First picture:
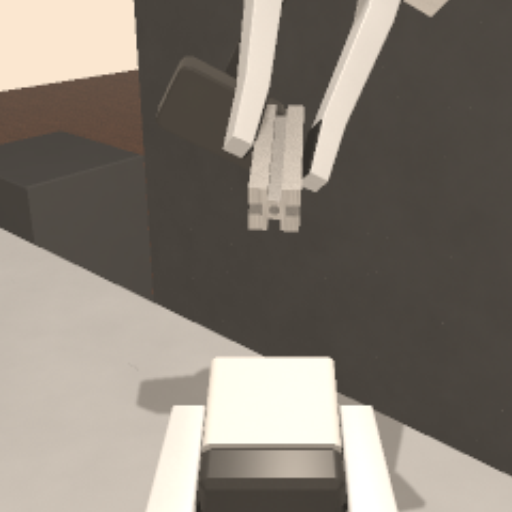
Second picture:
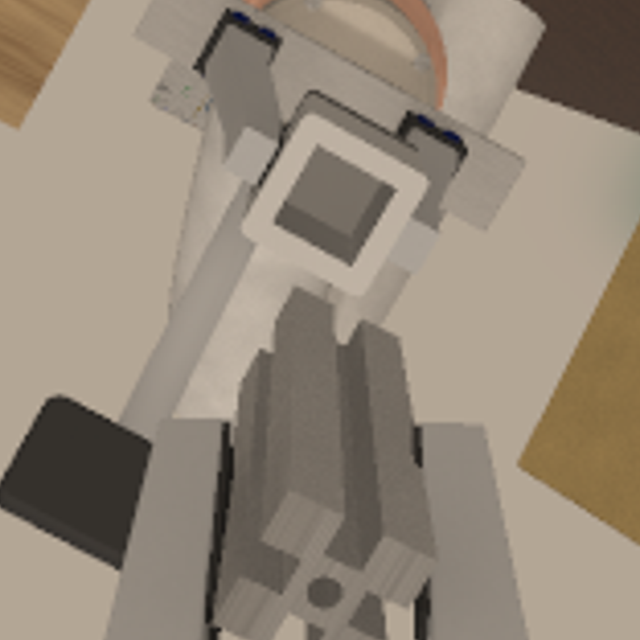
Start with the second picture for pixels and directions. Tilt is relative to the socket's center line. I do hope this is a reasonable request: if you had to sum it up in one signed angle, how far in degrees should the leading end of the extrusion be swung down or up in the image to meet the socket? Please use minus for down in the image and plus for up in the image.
-4°
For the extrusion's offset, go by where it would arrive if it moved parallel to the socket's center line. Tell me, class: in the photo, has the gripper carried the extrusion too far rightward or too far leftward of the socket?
It has carried it too far leftward.
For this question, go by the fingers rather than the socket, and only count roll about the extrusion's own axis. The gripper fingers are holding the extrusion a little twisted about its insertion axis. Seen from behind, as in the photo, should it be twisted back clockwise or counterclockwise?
Counterclockwise
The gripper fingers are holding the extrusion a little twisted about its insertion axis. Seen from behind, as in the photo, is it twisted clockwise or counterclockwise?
Clockwise
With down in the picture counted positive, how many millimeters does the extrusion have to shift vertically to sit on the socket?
-4.0 mm
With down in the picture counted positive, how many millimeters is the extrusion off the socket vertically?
4.0 mm
